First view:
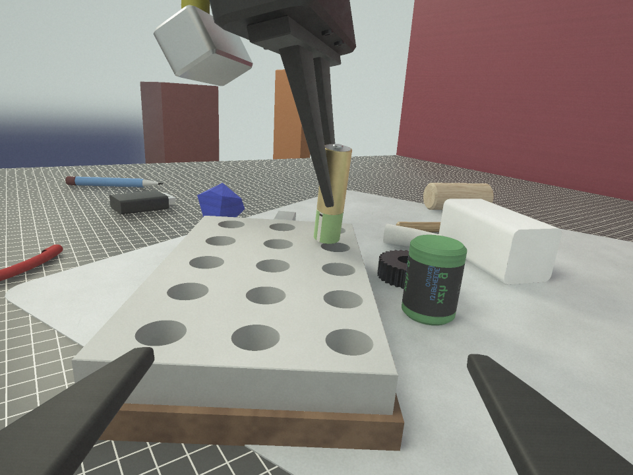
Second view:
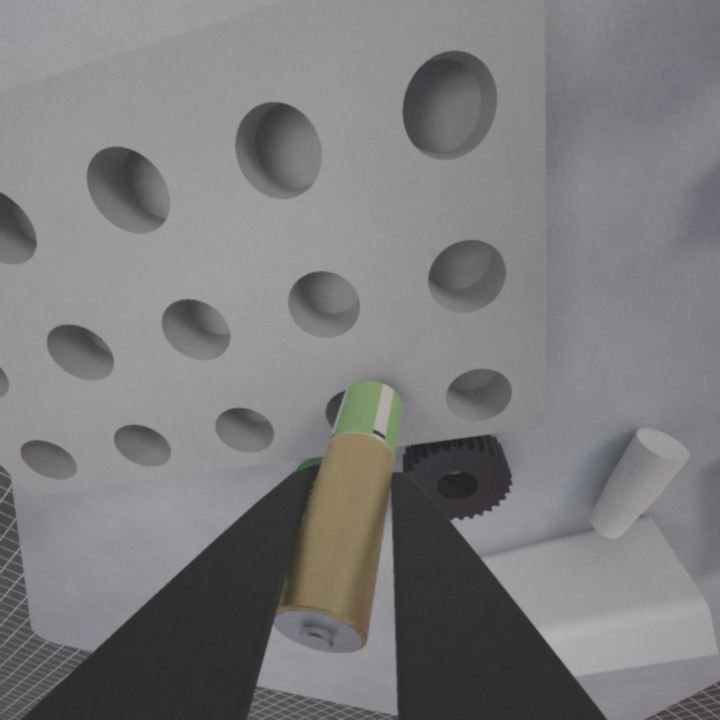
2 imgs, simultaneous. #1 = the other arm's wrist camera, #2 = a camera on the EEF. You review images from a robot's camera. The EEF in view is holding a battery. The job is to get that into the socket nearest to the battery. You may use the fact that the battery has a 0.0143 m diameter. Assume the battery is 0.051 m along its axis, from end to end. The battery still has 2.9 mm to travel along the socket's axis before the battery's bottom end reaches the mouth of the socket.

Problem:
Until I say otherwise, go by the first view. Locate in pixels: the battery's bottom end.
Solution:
(326, 238)
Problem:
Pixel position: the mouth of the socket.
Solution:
(335, 246)
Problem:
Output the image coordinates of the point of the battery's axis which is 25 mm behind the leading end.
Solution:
(331, 195)
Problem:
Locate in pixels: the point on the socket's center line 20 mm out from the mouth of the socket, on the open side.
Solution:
(338, 210)
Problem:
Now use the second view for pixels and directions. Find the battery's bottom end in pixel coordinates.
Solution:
(372, 403)
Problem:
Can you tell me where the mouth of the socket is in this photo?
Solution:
(356, 414)
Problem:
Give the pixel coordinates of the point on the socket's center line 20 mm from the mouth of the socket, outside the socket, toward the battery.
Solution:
(350, 473)
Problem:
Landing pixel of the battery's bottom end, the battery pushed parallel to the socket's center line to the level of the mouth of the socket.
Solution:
(373, 396)
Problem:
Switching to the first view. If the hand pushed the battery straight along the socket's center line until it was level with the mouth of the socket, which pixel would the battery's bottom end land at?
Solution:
(326, 243)
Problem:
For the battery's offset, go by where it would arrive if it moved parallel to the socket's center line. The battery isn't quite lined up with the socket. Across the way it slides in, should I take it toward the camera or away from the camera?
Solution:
toward
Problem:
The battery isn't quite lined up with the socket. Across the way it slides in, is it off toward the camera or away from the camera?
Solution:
away
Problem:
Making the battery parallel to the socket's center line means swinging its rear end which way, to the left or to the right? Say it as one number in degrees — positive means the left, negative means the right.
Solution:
+3
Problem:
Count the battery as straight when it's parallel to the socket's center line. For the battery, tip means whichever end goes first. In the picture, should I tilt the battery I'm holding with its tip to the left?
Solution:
No
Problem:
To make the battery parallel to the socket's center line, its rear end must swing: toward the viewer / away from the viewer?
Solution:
away
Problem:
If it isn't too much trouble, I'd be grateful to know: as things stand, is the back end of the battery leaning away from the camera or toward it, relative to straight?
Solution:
Toward
